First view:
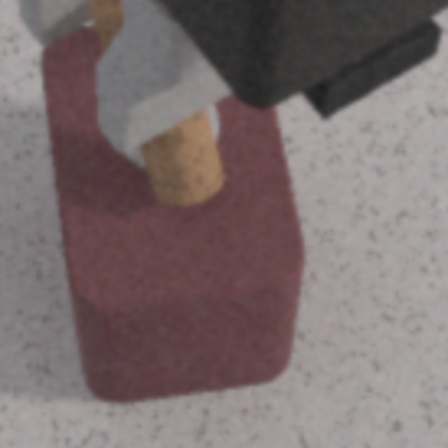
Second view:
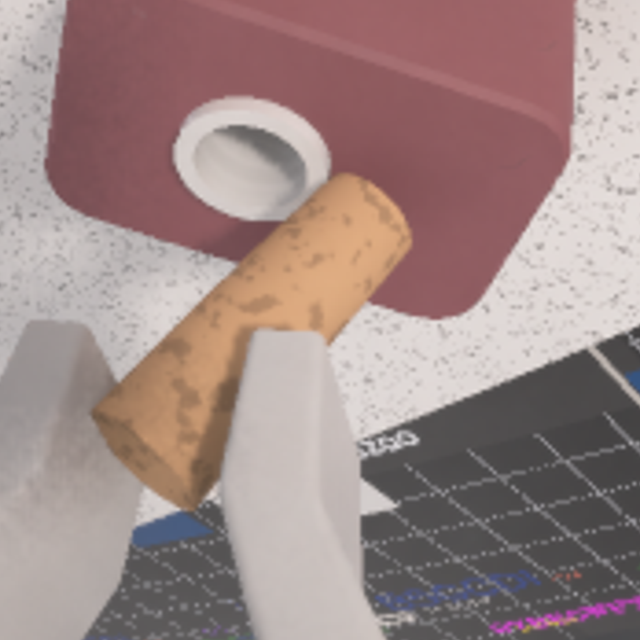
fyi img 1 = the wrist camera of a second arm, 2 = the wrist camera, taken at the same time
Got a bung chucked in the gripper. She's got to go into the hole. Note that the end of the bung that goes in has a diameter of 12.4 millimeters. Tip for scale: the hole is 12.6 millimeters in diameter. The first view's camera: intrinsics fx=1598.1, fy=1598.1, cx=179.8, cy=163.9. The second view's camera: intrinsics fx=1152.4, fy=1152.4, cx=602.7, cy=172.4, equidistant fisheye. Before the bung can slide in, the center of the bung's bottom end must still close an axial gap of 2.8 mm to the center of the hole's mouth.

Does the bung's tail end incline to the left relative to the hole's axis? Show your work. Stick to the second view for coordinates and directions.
Leading end at x=367, y=215
30 mm back along its center line: x=180, y=418
If it were straight, that would be at x=324, y=465
The difference has a component of 150.7 px to the left
At about 10.93 px/mm, that's 150.7 / 10.93 = 13.8 mm
Its tail end leans asin(13.8 / 30) = 27° that way, so its leading end points to the right
=> yes

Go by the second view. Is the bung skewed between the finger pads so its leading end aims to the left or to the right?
right

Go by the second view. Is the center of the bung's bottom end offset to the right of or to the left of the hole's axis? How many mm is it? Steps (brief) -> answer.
Leading end at x=367, y=215, hole at x=250, y=168
Gap along the axis ≈ 2.8 mm
Pushed straight in, it lands at x=371, y=196
Its miss has a component of 124.6 px to the right
Scale that way ≈ 9.33 px/mm
Offset = 124.6 / 9.33 = 13.4 mm
=> 13.4 mm right
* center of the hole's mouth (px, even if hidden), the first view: x=168, y=123
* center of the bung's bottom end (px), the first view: x=189, y=183
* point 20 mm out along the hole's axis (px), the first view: x=166, y=59
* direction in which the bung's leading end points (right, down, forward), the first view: [0.25, 0.78, 0.57]
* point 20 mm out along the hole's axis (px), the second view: x=208, y=318
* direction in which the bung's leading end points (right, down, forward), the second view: [0.48, -0.61, 0.63]
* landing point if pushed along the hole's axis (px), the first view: x=189, y=192

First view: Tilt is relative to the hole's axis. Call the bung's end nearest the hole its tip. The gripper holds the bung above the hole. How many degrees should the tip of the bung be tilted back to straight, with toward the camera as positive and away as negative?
-25°

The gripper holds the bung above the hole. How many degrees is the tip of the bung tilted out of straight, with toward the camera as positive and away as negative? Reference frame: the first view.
+25°
